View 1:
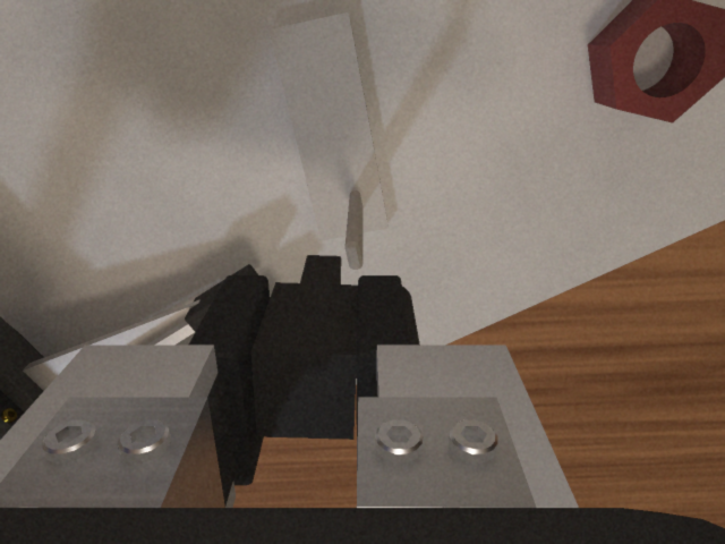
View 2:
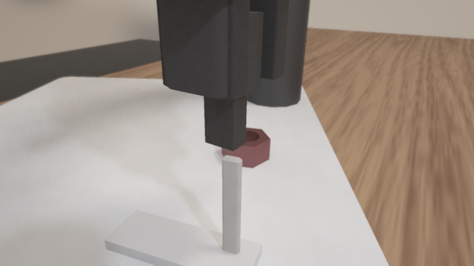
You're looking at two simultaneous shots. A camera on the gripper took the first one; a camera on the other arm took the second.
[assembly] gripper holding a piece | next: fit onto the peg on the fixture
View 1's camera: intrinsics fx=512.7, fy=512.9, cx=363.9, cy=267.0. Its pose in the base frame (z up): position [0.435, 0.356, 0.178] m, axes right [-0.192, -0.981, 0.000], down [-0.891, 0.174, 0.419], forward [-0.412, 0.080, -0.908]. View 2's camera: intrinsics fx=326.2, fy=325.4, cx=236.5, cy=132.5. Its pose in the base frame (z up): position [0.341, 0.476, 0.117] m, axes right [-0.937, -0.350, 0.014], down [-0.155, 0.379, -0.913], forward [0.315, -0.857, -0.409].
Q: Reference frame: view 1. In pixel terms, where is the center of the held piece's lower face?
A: (323,278)
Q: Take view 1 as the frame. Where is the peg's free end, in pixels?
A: (353,257)
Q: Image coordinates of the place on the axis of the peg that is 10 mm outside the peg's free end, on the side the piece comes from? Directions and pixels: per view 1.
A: (353,273)
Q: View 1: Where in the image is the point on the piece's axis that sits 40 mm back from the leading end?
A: (307,378)
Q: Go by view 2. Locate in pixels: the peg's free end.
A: (232,157)
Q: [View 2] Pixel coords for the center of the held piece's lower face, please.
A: (225,142)
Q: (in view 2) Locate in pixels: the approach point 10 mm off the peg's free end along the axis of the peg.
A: (232,134)
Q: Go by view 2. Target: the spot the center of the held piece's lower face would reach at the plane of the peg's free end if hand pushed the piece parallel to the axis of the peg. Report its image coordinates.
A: (225,166)
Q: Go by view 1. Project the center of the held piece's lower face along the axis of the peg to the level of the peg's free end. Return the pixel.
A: (326,262)
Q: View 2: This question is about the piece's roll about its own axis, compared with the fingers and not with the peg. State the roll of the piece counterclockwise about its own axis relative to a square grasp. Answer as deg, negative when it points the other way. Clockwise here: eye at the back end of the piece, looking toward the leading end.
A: -2
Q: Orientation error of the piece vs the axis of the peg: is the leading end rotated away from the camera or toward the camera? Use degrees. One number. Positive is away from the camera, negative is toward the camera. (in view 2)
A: 0
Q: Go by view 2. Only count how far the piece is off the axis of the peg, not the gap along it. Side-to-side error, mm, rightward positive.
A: -2.6 mm
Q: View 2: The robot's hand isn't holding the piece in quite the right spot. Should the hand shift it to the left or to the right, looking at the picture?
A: It should shift it to the right.
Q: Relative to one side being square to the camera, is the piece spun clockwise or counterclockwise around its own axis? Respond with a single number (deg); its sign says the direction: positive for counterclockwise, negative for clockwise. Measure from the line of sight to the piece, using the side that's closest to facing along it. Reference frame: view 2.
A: -35
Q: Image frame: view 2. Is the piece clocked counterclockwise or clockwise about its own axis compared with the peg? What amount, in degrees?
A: clockwise, 13°
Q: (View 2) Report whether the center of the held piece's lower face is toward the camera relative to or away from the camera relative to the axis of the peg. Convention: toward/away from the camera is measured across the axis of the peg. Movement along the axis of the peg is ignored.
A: toward
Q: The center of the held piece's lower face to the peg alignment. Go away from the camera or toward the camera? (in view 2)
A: away
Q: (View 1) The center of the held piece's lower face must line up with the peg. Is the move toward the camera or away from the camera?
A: toward
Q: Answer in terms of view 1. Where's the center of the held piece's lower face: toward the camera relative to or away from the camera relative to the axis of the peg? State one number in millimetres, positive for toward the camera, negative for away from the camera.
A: -2.4
